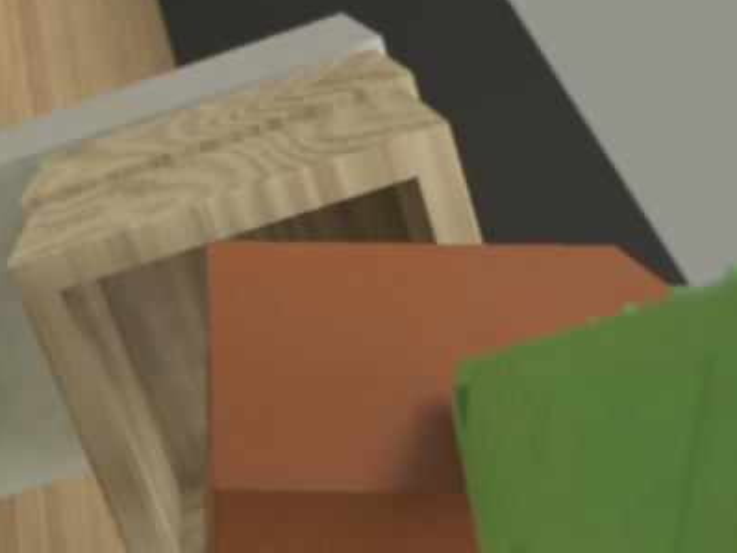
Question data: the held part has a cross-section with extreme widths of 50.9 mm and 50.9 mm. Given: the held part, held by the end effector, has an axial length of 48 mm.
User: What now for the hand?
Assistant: Twist the held part 19° counterclockwise, as seen from its back end. Shift the held part 0.013 m left. Then push it straight in.

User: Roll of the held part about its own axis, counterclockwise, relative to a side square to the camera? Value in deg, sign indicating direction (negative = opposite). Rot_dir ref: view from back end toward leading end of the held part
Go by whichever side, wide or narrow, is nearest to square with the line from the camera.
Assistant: -23

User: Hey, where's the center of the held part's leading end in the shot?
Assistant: [397, 423]

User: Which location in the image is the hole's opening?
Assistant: [290, 394]

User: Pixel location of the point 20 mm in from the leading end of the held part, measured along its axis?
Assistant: [440, 529]

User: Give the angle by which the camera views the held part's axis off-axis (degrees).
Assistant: 35°

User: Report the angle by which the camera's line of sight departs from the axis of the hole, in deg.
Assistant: 33°

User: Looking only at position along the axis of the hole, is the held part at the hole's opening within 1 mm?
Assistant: No

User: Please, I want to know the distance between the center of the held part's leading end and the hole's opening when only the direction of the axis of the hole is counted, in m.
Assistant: 0.014 m

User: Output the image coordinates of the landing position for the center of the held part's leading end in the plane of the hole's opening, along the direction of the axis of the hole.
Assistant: [374, 369]

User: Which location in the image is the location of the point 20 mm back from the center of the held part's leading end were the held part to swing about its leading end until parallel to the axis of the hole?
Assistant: [443, 532]
